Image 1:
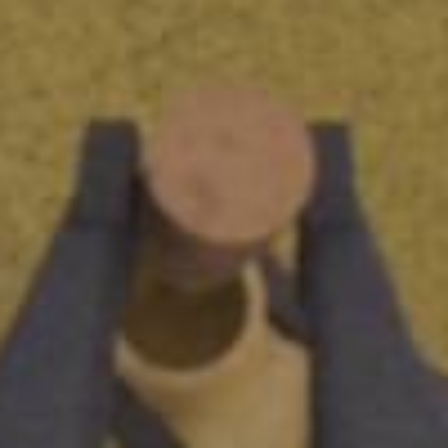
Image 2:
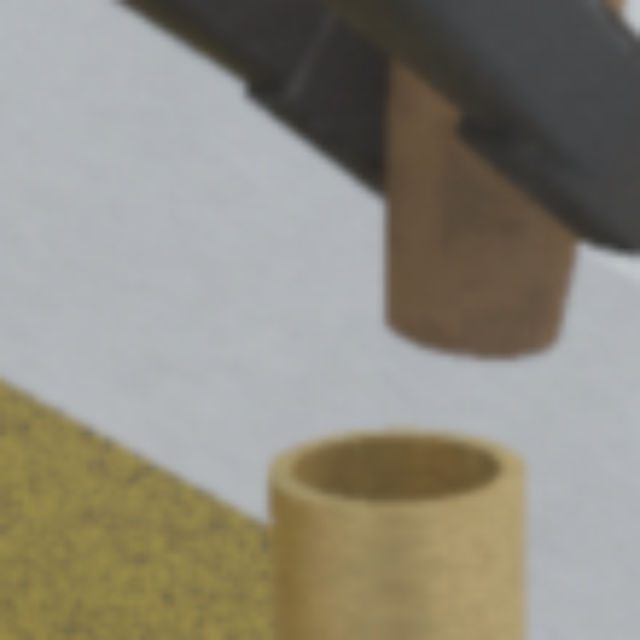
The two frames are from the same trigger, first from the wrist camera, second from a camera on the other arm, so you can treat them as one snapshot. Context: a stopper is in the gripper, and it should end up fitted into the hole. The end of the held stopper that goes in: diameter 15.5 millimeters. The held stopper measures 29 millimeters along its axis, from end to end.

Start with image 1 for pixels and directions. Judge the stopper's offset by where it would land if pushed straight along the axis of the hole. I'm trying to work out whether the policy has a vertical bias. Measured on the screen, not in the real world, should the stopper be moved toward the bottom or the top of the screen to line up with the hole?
Bottom
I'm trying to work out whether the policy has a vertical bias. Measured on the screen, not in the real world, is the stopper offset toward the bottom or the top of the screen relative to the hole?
Top
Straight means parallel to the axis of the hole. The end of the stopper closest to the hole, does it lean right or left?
It leans left.
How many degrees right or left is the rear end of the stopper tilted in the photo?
9° right.
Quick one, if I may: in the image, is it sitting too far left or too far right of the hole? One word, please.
right
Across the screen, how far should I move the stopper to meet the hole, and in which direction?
2.1 mm to the left
